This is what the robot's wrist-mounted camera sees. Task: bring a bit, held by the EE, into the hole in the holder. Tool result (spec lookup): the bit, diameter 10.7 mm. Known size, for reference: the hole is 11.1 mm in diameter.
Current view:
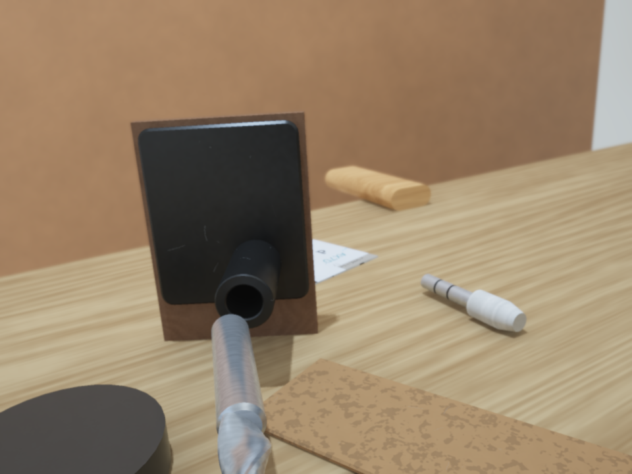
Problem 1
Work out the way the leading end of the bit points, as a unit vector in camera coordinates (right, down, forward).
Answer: [-0.20, -0.29, 0.94]
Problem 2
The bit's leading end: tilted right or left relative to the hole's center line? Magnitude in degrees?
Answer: Left, 11°
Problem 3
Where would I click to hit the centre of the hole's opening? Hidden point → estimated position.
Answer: (244,302)
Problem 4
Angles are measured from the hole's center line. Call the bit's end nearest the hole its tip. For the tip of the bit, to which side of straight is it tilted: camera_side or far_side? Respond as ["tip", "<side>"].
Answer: ["tip", "far_side"]
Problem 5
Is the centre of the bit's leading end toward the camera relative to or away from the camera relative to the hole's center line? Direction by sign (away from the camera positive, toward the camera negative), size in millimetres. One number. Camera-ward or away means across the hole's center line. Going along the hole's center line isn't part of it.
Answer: 5.8
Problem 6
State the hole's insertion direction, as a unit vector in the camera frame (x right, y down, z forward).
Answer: [0.01, -0.30, 0.95]
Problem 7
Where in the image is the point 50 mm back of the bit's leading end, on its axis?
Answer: (243,437)
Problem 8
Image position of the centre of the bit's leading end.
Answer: (230,329)
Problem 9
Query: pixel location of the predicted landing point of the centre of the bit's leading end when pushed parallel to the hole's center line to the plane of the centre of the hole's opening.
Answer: (234,317)
